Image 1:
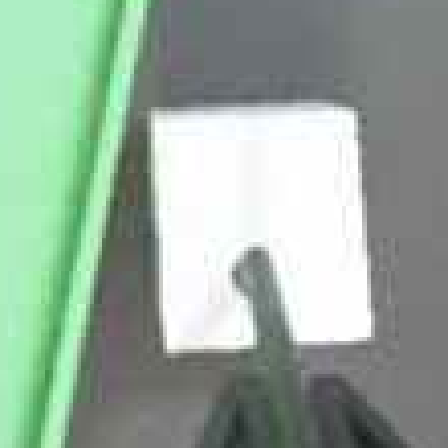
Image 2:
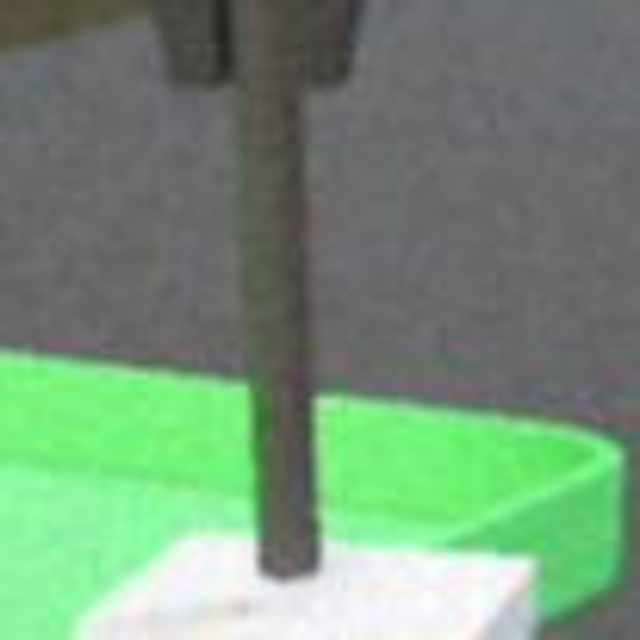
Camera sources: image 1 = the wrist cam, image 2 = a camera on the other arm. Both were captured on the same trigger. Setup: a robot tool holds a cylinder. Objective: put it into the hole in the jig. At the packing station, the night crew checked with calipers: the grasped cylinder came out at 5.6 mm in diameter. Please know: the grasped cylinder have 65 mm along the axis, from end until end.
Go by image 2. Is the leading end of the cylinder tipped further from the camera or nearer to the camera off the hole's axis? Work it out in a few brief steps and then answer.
If it were straight, the cylinder would be seen about 77° from end-on
It's seen about 69° from end-on
Its back end leans 77 - 69 = 8° nearer to the camera, so its leading end points further from the camera
So: further

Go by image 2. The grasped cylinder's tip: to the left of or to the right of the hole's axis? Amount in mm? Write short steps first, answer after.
Leading end at x=289, y=569, hole at x=272, y=607
Gap along the axis ≈ 2.6 mm
Pushed straight in, it lands at x=287, y=602
Its miss has a component of 15.2 px to the right
Scale that way ≈ 12.39 px/mm
Offset = 15.2 / 12.39 = 1.2 mm
So: right, 1.2 mm

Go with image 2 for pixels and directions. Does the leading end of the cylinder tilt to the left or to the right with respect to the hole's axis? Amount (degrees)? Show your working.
Leading end at x=289, y=569
30 mm back along its center line: x=272, y=207
If it were straight, that would be at x=308, y=196
The difference has a component of 35.4 px to the left
At about 12.33 px/mm, that's 35.4 / 12.33 = 2.9 mm
Its back end leans asin(2.9 / 30) = 6° that way, so its leading end points to the right
So: right, 6°

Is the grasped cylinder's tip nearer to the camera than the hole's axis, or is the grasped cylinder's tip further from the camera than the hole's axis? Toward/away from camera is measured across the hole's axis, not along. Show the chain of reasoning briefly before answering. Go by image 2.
Image 2: leading end at x=289, y=569, hole at x=272, y=607
Image 1: leading end at x=257, y=262, hole at x=251, y=275
Let g be the gap along the axis, d the offset away from image 2's camera, and s the offset to the right in image 2
s ≈ 1.2 mm
In image 2 it looks 3.0 mm out along the axis: 0.97 g + 0.24 d = 3.0
In image 1 it looks -0.9 mm out along the axis: 0.22 g - 0.93 d + 0.28 s = -0.9
Solving: g = 2.6 mm, d = 1.9 mm
So: further

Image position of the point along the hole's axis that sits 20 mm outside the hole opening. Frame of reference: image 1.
x=269, y=303

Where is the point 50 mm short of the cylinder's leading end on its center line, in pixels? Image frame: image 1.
x=292, y=420

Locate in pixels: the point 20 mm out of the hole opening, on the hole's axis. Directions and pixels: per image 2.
x=285, y=356

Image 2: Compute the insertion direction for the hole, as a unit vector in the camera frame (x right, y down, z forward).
[-0.04, 1.00, -0.08]

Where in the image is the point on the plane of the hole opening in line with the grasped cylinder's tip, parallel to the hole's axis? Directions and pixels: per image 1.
x=254, y=259

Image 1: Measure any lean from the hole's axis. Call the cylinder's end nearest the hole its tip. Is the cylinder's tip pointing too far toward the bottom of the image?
No

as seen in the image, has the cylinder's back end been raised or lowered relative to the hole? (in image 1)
it's been lowered.
